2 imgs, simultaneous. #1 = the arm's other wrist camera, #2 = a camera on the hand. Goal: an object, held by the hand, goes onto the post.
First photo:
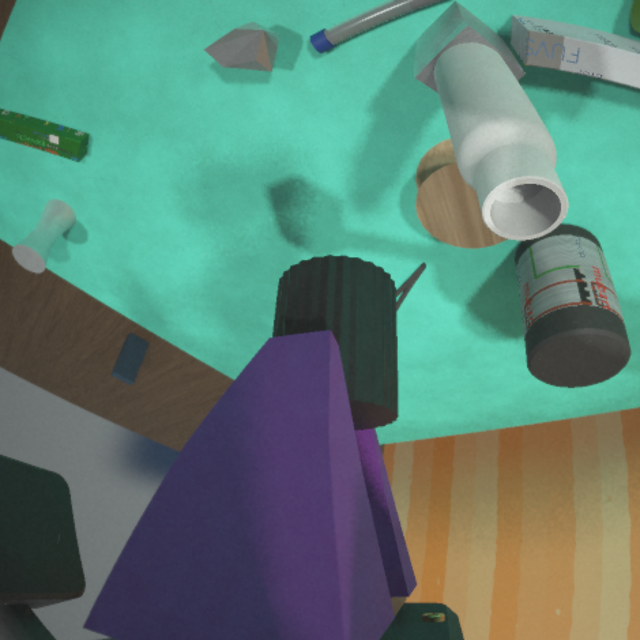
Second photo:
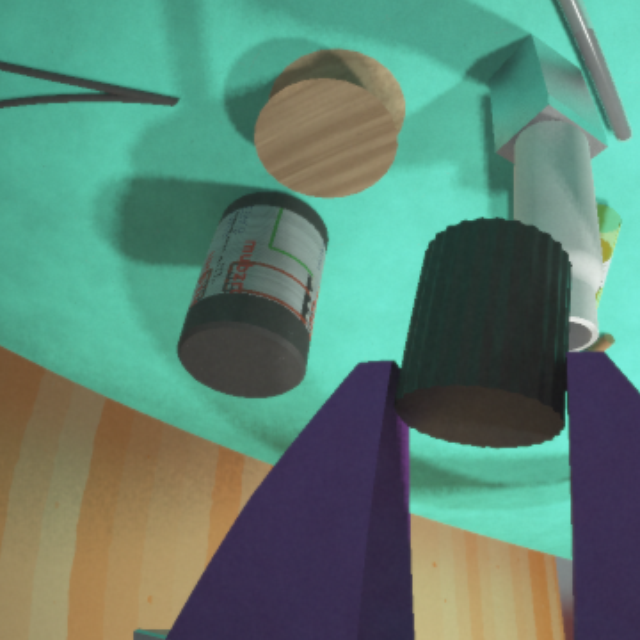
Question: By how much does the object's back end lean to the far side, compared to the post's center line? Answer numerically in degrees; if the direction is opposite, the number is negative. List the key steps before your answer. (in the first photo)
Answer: If it were straight, the object would be seen about 53° from end-on
It's seen about 58° from end-on
Its back end leans 58 - 53 = 5° to the far side, so its leading end points to the near side
=> 5
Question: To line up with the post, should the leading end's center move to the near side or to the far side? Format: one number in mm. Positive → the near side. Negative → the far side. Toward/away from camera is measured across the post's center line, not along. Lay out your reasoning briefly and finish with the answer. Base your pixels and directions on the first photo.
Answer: The first photo: leading end at (336, 289), post at (526, 211)
The second photo: leading end at (497, 267), post at (561, 336)
Let g be the gap along the axis, d the offset away from the first photo's camera, and s the offset to the right in the first photo
s ≈ -42.8 mm
In the first photo it looks 3.5 mm out along the axis: 0.7 g + 0.67 d + 0.24 s = 3.5
In the second photo it looks -10.7 mm across the axis (right is positive): -1.0 d = -10.7
Solving: g = 9.4 mm, d = 10.7 mm
=> 10.7
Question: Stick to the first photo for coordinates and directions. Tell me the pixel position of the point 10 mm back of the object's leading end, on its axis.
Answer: (335, 329)
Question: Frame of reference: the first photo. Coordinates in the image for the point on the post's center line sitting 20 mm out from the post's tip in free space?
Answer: (548, 285)
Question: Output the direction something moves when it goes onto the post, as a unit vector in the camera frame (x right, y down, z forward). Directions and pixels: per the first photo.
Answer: [0.01, -0.94, 0.34]
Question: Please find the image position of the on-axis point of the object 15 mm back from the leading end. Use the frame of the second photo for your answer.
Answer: (488, 339)
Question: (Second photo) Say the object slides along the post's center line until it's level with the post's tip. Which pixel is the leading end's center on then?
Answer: (498, 228)
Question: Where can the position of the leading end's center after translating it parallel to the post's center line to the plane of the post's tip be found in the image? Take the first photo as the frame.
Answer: (339, 258)
